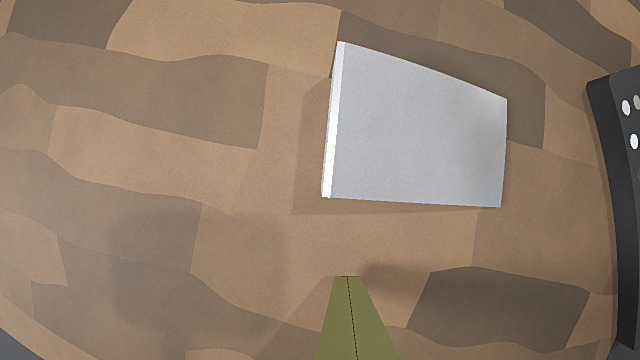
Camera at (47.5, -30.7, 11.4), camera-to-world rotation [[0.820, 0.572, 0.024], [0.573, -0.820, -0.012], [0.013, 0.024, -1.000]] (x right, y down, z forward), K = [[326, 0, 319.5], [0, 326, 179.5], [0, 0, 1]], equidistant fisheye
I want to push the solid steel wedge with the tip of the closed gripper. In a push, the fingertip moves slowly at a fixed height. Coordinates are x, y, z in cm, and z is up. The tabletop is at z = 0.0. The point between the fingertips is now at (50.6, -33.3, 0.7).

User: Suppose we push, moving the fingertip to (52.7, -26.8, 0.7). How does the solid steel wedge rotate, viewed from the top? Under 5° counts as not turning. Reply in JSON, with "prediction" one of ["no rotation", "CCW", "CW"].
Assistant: {"prediction": "CCW"}

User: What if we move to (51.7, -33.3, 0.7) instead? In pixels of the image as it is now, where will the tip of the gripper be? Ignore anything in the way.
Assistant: (372, 300)

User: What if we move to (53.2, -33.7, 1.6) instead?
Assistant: (404, 340)
